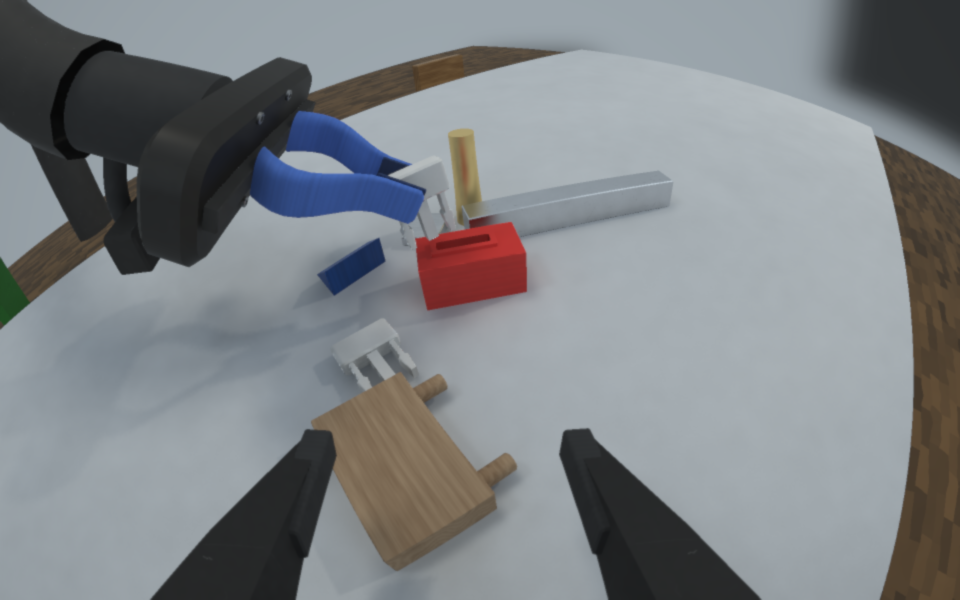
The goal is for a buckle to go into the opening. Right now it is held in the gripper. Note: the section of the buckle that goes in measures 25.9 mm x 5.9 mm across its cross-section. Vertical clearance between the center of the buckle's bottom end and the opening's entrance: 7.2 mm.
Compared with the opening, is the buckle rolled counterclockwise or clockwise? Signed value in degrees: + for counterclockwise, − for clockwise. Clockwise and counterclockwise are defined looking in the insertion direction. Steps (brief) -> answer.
Across its leading end, its midline runs from (410, 247) to (453, 226)
Matched to the opening, that would run from (408, 243) to (455, 229)
So it's rolled about 18° counterclockwise
Answer: 18

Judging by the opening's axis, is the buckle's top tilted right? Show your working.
Leading end at (432, 236)
30 mm back along its center line: (412, 181)
If it were straight, that would be at (421, 179)
The difference has a component of 9.5 px left
At about 2.3 px/mm, that's 9.5 / 2.3 = 4.1 mm
Its top leans asin(4.1 / 30) = 8° that way, so its leading end points right
Answer: no

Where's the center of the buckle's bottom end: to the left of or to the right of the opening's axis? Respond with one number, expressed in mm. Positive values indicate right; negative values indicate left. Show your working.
Leading end at (432, 236), opening at (462, 241)
Gap along the axis ≈ 7.2 mm
Pushed straight in, it lands at (434, 249)
Its miss has a component of 29.5 px left
Scale that way ≈ 2.07 px/mm
Offset = 29.5 / 2.07 = 14.3 mm
Answer: -14.3

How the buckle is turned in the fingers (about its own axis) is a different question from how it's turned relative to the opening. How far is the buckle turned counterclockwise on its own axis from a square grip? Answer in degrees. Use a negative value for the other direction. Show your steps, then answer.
Across its leading end, its midline runs from (410, 247) to (453, 226)
Square in the fingers, that would run from (408, 242) to (455, 230)
So it's rolled about 24° counterclockwise
Answer: 24

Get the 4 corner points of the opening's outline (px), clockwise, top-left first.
(435, 242), (488, 233), (491, 240), (436, 250)

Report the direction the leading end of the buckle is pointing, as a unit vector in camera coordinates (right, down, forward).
[0.23, 0.73, 0.65]

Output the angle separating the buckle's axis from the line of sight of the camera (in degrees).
60

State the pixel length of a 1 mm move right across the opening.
2.1

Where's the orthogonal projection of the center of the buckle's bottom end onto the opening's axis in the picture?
(461, 229)

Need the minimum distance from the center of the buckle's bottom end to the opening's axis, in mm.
14.5
